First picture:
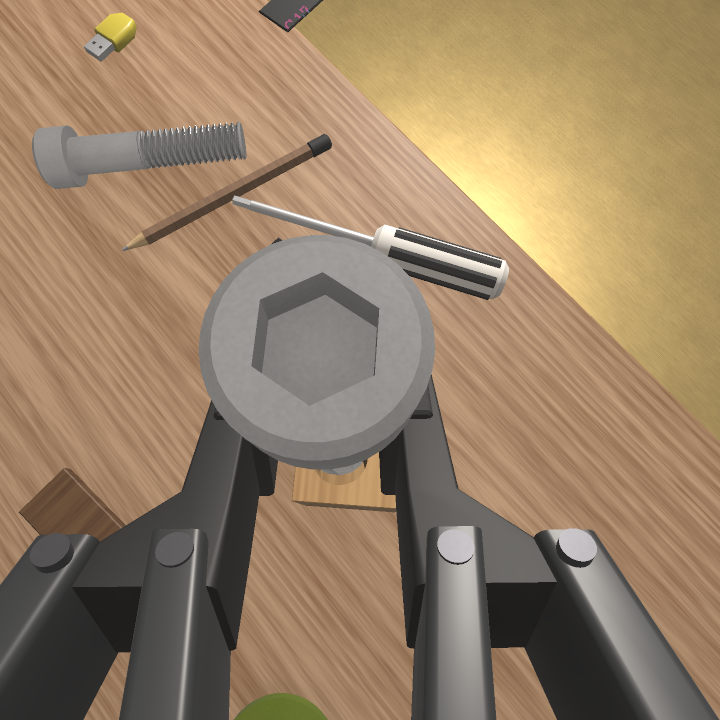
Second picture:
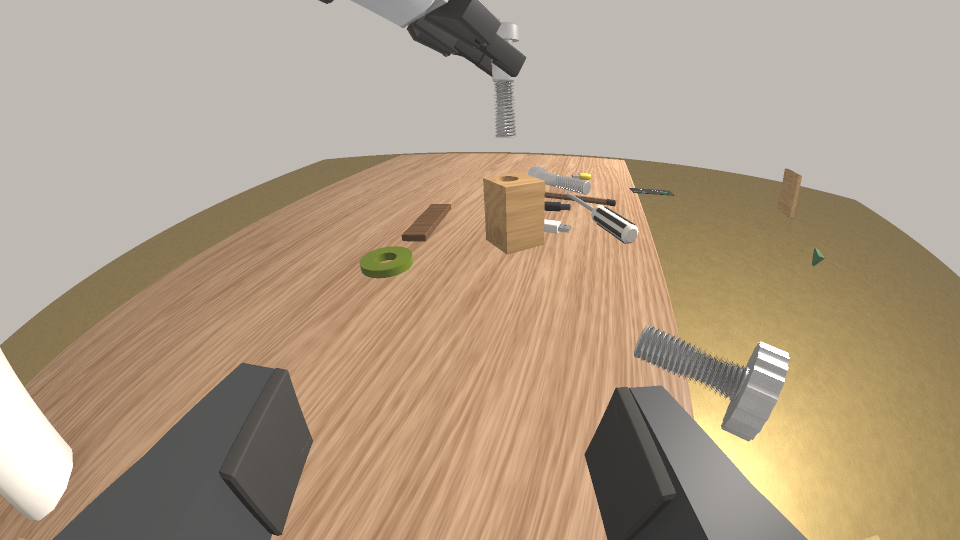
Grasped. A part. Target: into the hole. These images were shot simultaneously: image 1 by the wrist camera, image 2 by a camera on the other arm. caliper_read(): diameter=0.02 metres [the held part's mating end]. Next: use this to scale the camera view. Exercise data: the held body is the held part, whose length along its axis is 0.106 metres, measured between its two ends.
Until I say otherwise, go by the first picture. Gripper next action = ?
It's lined up and straight, so slide it straight in.
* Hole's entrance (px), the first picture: (339, 456)
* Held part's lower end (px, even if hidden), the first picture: (337, 442)
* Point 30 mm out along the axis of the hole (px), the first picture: (337, 445)
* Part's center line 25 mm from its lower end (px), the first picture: (335, 430)
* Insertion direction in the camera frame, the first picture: [-0.01, 0.27, 0.96]
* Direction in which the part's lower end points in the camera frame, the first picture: [-0.01, 0.27, 0.96]
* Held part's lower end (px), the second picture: (505, 136)
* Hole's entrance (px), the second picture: (507, 178)
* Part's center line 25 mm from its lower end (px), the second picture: (504, 110)
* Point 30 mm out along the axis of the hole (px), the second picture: (506, 147)
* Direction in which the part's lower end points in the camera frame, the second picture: [0.05, 0.88, 0.48]
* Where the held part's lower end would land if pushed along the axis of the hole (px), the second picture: (507, 178)
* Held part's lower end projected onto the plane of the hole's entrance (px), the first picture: (340, 457)

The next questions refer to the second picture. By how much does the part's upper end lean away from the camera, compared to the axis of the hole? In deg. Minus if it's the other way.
0

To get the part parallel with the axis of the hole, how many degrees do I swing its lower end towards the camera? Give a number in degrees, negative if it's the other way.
0
